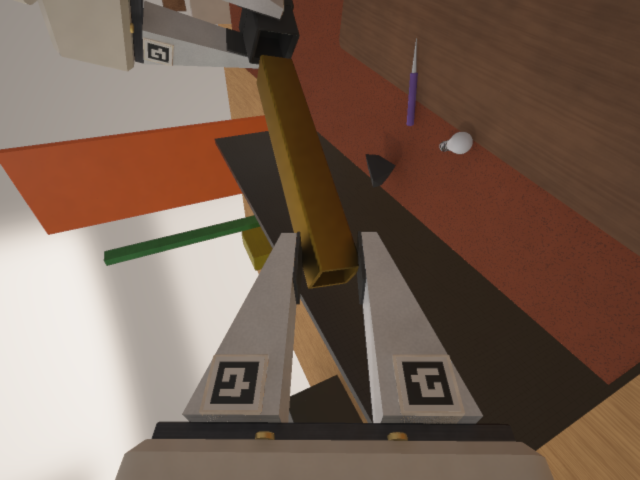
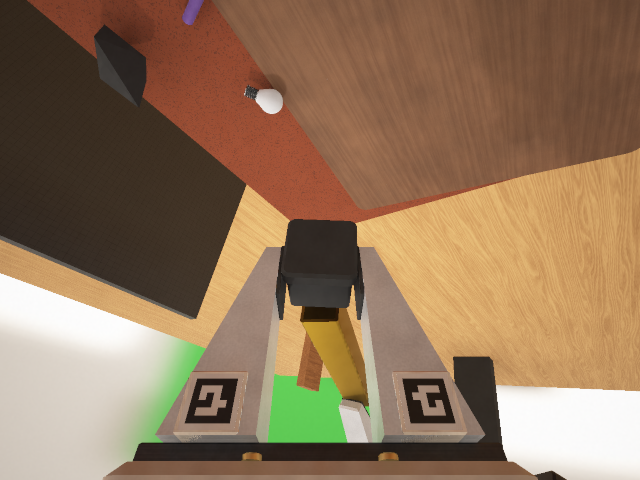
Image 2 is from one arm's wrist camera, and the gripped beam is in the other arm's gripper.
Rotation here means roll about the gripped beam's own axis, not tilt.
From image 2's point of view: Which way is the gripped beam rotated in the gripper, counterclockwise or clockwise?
counterclockwise
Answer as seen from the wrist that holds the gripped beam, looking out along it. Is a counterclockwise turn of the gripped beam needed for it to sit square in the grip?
yes
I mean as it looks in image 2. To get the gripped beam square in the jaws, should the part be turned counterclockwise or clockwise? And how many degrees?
clockwise, 19 deg
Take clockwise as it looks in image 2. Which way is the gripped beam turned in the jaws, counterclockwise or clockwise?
counterclockwise
